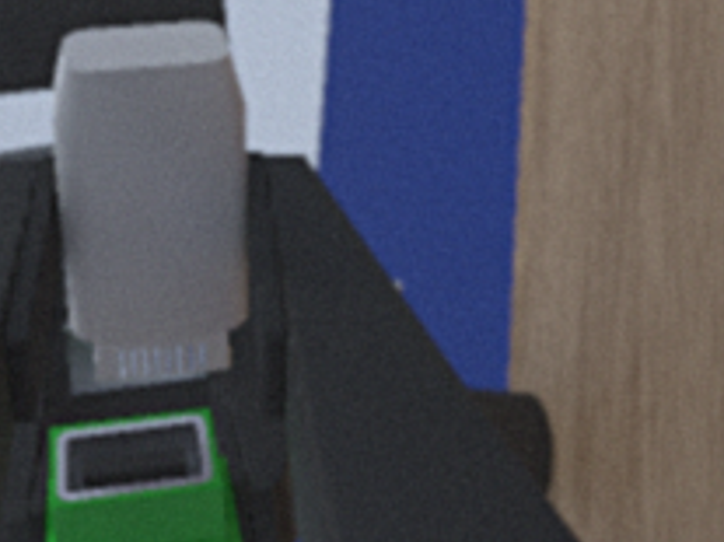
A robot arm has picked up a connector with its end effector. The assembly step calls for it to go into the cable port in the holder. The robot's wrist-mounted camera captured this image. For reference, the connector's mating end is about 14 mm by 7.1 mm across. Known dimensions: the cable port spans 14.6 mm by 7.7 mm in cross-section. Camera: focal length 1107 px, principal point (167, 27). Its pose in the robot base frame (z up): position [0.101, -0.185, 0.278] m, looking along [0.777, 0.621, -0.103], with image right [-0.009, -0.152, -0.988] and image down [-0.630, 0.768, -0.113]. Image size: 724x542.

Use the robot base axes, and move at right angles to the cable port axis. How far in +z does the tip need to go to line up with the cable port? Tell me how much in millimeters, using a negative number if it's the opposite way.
3.7
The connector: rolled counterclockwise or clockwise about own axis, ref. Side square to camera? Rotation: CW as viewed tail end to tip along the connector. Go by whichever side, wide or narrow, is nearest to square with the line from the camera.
Counterclockwise
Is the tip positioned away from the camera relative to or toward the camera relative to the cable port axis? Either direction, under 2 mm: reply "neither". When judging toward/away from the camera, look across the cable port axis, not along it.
Away
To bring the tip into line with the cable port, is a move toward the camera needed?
Yes
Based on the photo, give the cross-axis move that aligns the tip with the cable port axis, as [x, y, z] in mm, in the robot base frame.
[-6.2, -0.6, 3.7]
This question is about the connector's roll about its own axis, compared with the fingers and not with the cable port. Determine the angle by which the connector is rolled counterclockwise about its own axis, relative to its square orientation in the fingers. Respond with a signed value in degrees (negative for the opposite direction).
6
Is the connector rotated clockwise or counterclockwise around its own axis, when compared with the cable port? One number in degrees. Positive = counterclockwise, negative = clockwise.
1
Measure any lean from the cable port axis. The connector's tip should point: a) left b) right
b
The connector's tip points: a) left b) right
a
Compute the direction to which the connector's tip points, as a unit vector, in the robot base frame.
[-0.23, 0.96, -0.18]
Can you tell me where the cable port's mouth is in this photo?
(133, 456)
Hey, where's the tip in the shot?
(160, 353)
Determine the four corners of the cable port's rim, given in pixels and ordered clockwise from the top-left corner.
(65, 437), (197, 421), (205, 476), (65, 494)
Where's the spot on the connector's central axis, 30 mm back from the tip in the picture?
(148, 113)
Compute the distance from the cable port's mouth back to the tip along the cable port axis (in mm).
8.3 mm
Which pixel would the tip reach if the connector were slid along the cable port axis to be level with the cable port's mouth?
(166, 410)
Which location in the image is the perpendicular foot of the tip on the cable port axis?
(125, 398)
